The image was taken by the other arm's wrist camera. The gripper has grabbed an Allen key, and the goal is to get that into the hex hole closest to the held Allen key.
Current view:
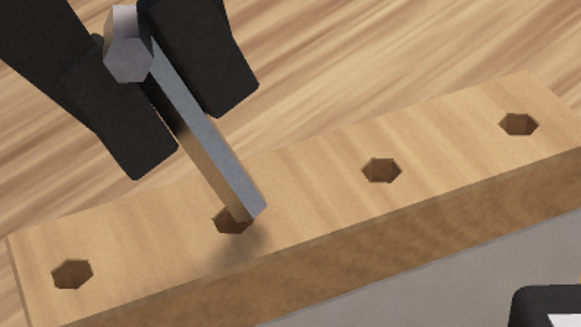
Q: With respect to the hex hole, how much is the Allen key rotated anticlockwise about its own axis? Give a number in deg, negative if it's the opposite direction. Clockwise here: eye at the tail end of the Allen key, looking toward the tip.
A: -9
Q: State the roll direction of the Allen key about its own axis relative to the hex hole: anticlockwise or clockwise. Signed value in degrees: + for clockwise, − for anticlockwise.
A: 9
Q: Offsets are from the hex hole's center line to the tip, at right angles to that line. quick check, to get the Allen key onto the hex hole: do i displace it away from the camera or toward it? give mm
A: away from the camera, 2 mm
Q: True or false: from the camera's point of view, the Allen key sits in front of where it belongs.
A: True
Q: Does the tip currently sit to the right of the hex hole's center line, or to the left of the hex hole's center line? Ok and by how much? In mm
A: Right, 4 mm
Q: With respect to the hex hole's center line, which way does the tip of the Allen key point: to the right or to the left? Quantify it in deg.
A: Right, 23°
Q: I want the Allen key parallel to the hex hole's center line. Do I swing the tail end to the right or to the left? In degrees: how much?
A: Right, 23°
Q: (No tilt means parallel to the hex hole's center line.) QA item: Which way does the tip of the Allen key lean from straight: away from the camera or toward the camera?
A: The tip leans 11° toward the camera.
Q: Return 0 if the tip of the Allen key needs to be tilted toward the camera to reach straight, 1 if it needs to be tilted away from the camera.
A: 1
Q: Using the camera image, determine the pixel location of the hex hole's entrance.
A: (232,219)
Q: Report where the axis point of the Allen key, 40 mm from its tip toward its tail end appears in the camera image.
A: (126,31)
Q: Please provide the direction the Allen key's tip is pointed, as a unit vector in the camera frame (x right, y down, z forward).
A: [0.48, 0.66, 0.58]
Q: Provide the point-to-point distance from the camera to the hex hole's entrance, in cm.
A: 16.3 cm
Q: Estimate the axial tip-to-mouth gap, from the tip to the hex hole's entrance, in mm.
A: 3 mm
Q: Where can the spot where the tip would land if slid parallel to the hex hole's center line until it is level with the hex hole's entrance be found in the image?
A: (253,222)
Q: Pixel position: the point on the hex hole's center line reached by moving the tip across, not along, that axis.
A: (230,208)
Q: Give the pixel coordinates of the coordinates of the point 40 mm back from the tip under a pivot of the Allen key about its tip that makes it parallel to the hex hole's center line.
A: (224,17)
